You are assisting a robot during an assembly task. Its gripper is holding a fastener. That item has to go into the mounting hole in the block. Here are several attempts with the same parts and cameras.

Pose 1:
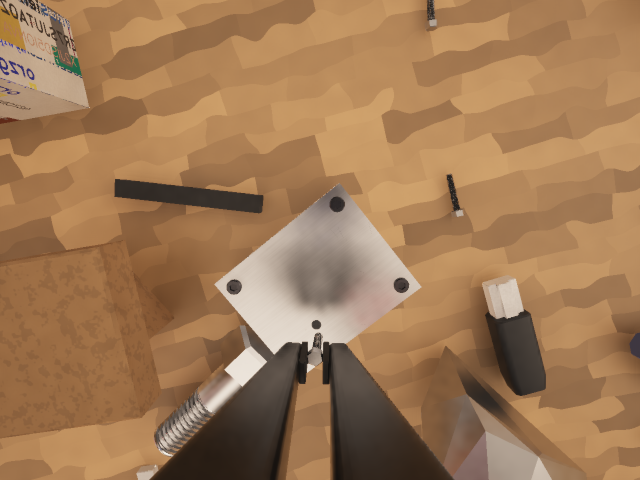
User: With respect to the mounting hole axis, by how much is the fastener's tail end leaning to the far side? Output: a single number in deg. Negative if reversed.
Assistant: -1
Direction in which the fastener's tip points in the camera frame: [0.07, -0.13, 0.99]

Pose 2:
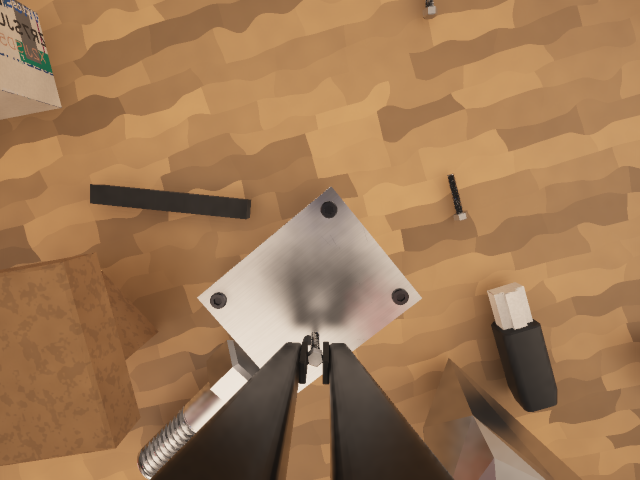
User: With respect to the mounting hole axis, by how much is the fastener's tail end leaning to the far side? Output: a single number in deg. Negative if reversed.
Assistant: 1
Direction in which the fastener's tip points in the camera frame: [0.00, -0.16, 0.99]

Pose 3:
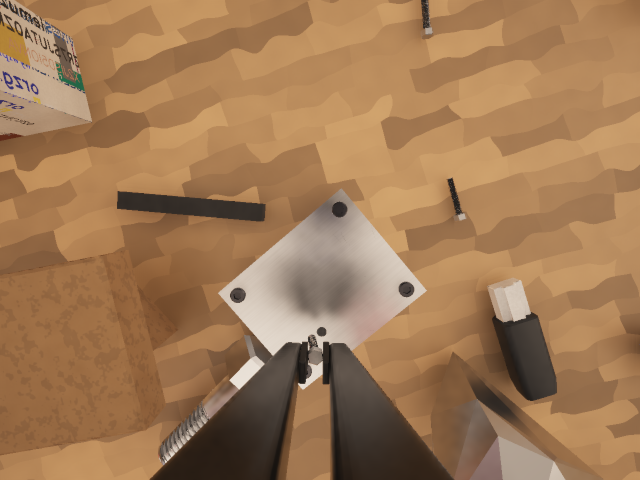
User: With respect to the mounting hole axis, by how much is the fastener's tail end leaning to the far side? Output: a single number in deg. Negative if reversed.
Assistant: -2
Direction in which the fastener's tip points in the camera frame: [-0.07, -0.07, 0.99]

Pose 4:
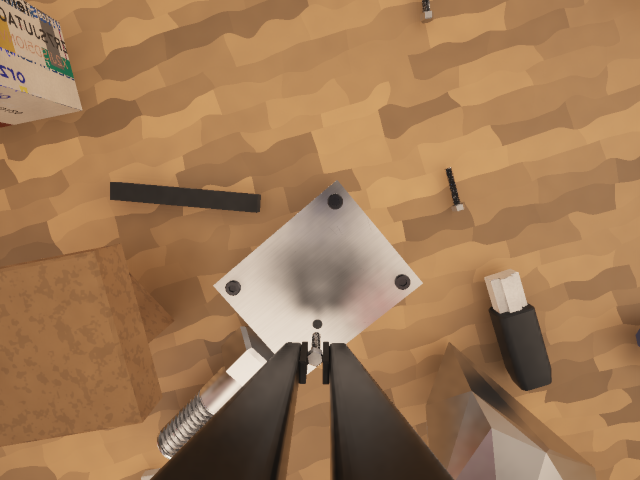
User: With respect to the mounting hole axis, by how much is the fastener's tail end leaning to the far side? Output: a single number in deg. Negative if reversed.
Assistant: 0
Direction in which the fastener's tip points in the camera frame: [0.03, -0.15, 0.99]
